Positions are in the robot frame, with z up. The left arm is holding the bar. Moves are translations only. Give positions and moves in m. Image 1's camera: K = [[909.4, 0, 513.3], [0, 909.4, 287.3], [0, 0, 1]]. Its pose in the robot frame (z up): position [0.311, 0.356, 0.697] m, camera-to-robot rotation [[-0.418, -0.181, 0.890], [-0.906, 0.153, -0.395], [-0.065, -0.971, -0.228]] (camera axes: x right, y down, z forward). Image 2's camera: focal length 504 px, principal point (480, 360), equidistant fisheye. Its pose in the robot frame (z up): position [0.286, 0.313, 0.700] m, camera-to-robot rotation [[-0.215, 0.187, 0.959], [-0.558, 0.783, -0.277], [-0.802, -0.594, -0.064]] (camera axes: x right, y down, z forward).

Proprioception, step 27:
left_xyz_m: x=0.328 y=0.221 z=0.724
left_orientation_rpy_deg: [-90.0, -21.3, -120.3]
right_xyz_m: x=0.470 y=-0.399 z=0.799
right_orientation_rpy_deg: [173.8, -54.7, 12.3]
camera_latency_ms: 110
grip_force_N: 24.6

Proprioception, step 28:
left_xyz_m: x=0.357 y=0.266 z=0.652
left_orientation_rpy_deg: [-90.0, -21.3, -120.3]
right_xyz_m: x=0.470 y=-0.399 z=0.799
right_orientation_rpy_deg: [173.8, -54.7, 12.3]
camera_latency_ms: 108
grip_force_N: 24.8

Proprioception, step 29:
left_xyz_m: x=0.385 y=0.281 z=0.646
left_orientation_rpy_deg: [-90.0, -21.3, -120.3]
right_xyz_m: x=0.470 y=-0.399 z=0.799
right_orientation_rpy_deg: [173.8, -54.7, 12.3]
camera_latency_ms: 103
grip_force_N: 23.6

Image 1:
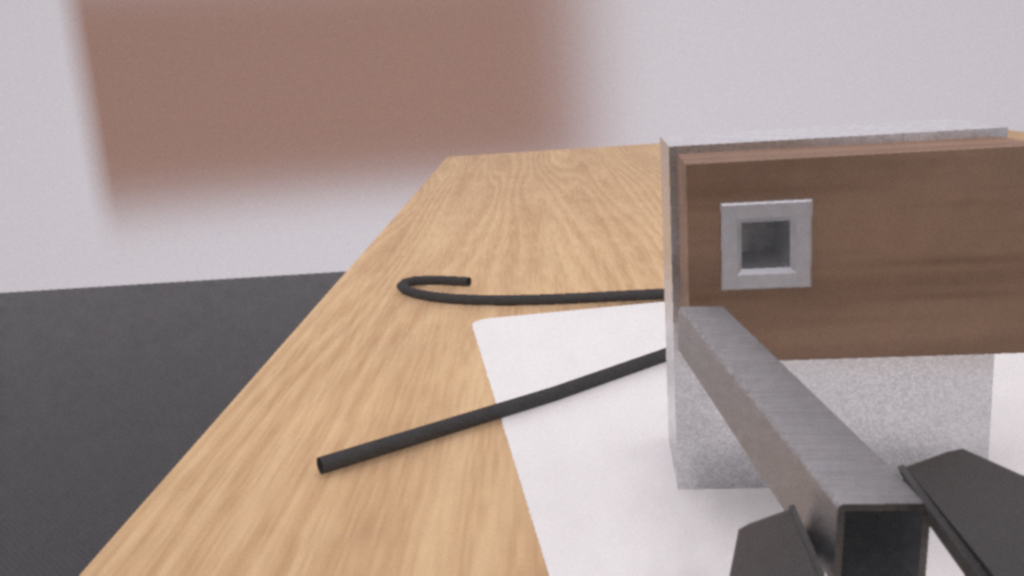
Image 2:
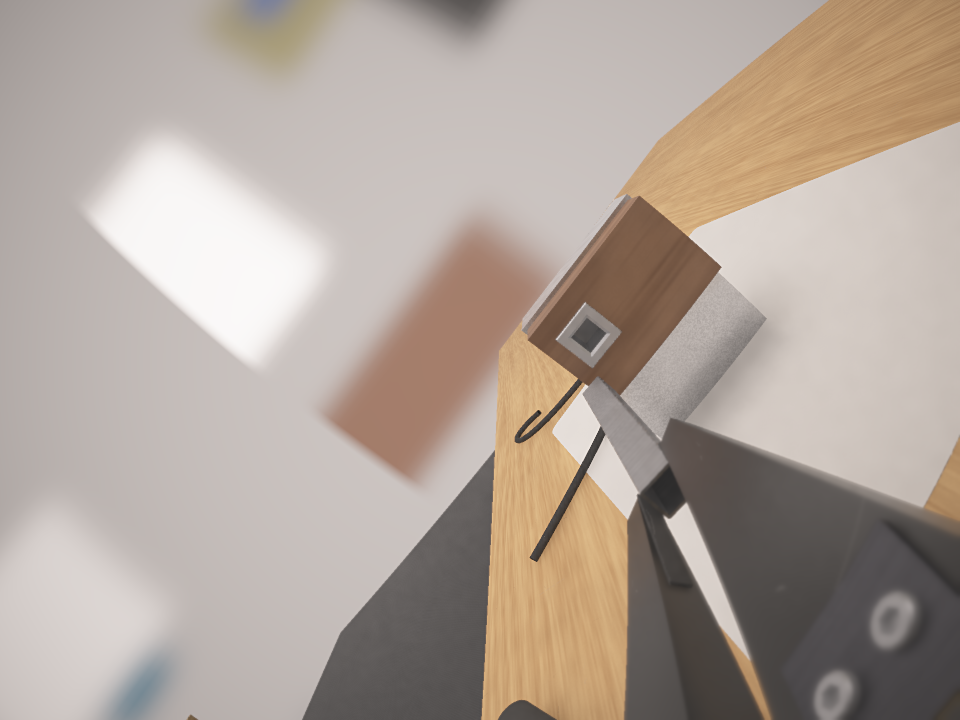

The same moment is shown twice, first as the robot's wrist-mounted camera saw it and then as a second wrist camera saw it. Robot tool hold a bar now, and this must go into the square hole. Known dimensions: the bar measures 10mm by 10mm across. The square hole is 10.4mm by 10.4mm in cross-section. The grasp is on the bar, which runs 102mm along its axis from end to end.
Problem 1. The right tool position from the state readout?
x=0.470 y=-0.399 z=0.799
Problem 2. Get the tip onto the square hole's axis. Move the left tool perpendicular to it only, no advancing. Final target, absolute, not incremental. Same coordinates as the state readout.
x=0.377 y=0.268 z=0.663
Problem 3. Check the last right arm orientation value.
[173.8, -54.7, 12.3]
